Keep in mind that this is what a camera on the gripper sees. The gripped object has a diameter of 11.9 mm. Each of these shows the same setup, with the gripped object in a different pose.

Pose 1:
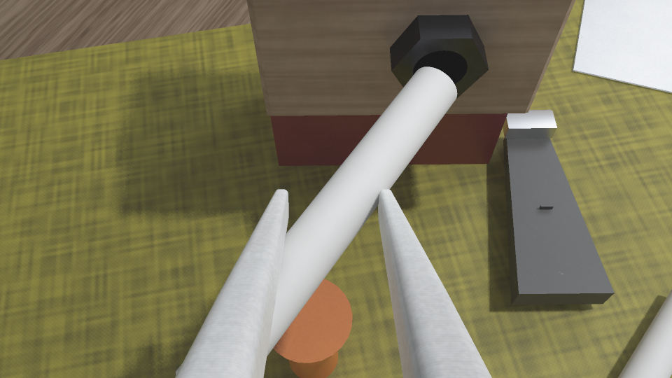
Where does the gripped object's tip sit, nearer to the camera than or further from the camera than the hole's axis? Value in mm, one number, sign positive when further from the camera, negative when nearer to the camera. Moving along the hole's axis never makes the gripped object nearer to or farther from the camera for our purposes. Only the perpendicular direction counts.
-1.0
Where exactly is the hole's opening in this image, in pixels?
(440, 70)
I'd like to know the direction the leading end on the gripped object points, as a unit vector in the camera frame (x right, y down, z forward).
[0.56, -0.72, 0.41]

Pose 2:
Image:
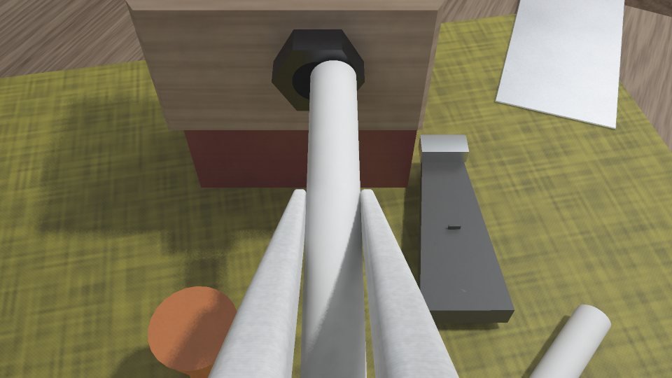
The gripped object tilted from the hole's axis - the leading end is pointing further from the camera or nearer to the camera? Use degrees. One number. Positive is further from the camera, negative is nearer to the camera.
0
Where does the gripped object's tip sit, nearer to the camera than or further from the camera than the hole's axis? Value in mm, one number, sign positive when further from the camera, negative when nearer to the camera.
-2.2
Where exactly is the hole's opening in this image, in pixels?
(318, 82)
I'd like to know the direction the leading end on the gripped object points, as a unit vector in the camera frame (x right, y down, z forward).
[0.00, -0.80, 0.60]

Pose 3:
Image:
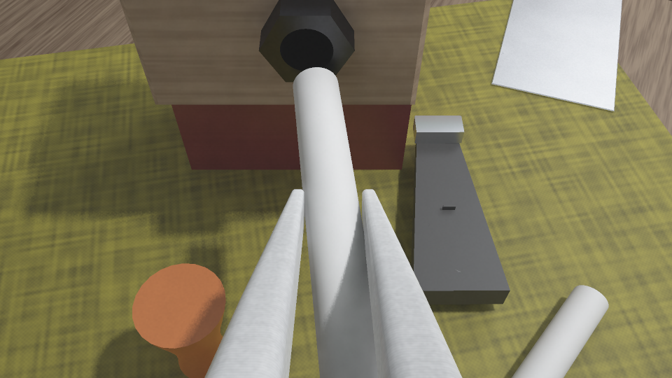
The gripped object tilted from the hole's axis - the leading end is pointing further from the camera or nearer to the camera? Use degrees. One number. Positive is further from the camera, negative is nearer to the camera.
4
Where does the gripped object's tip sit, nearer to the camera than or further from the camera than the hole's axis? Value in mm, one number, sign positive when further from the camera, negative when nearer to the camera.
7.8
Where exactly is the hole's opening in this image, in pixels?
(306, 50)
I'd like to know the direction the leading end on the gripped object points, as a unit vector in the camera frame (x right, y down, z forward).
[-0.10, -0.76, 0.64]

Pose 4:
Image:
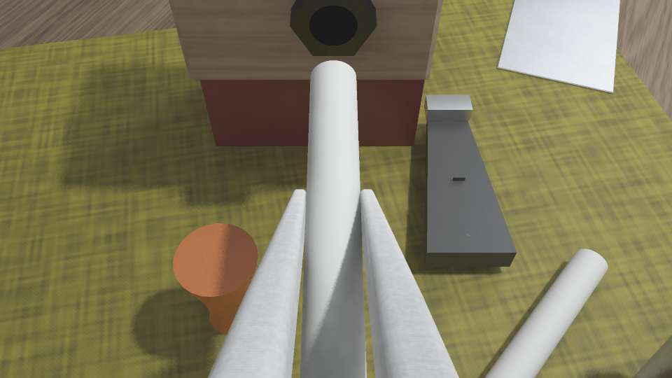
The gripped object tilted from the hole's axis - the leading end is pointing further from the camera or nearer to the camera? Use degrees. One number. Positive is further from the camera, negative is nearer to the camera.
0
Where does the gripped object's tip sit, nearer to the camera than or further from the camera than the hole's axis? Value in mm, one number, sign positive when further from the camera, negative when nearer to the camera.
0.0
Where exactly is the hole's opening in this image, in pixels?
(333, 26)
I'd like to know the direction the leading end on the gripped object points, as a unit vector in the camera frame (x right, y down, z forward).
[0.00, -0.80, 0.60]

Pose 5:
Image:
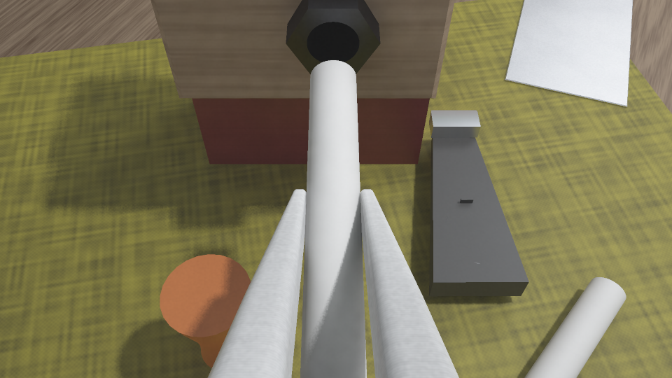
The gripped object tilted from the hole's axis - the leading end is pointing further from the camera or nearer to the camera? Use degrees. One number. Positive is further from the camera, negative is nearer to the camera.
0
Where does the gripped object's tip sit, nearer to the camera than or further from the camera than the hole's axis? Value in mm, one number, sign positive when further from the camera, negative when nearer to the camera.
5.2
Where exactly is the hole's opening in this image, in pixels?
(333, 43)
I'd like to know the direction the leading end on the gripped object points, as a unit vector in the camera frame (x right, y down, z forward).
[0.00, -0.80, 0.60]

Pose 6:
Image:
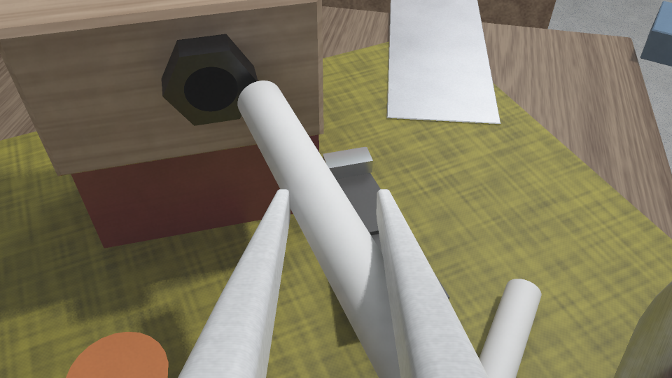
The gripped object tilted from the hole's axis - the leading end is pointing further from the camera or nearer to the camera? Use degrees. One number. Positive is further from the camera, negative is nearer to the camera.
-1
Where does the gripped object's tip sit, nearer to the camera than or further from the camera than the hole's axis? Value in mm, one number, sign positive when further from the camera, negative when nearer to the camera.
4.2
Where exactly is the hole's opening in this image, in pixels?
(211, 89)
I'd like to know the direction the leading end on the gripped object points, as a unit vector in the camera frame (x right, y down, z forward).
[-0.40, -0.66, 0.64]

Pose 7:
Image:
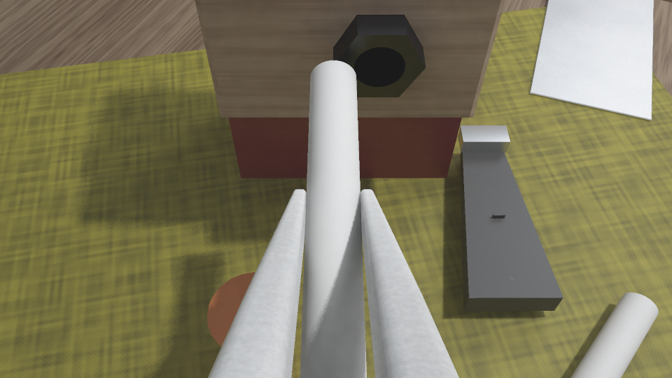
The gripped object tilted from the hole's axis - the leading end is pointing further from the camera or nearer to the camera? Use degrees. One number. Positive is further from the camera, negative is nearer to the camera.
0
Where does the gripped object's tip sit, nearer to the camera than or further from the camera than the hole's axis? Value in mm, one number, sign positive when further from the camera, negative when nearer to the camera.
-1.1
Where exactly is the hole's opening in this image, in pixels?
(379, 67)
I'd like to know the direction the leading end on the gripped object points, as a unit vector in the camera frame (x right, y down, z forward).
[0.00, -0.80, 0.60]

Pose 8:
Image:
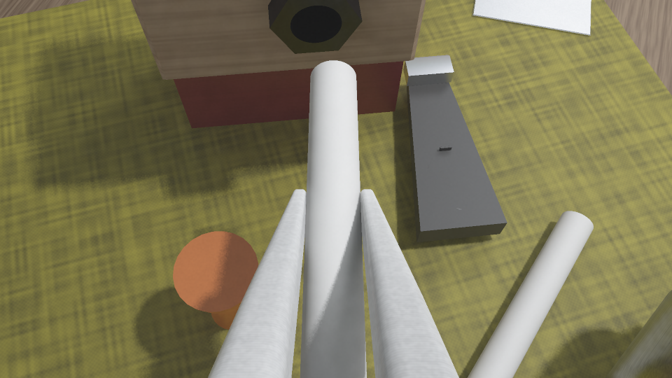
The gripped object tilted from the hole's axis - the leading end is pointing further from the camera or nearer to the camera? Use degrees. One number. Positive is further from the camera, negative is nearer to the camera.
10
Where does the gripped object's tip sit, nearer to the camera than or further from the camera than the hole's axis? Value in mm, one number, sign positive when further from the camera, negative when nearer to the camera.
4.6
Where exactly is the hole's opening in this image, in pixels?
(316, 24)
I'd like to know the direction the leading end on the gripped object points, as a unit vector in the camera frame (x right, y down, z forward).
[0.00, -0.80, 0.60]
